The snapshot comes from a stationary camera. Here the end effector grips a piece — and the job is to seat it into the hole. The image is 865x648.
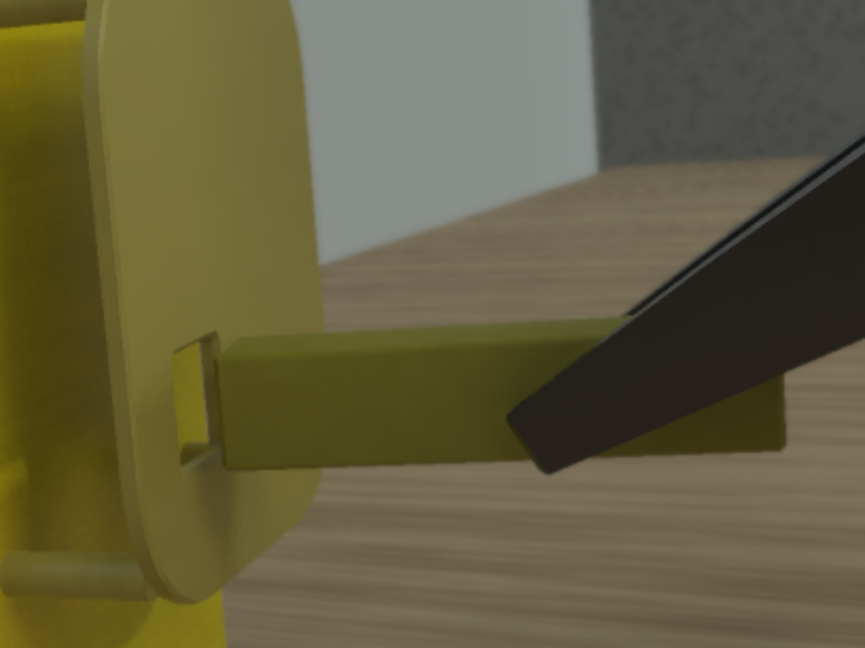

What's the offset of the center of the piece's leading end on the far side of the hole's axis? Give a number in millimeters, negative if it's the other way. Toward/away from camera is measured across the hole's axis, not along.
1.2
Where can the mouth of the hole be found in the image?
(201, 404)
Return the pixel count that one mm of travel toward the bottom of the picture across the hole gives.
9.2
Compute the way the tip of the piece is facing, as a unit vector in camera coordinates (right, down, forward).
[-0.97, 0.05, 0.25]
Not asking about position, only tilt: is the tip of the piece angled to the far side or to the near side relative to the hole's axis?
Near side
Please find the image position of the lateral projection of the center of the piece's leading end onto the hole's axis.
(225, 404)
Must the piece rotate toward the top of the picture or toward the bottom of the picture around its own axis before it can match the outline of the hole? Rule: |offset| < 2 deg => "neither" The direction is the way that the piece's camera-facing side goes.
neither
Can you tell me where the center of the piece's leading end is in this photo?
(229, 403)
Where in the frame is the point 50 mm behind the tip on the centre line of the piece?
(708, 381)
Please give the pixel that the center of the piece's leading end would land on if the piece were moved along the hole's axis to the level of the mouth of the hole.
(205, 403)
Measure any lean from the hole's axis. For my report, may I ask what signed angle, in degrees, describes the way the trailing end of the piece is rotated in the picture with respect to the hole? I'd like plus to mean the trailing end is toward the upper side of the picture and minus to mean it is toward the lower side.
+2°
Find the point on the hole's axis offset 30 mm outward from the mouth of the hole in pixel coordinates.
(473, 401)
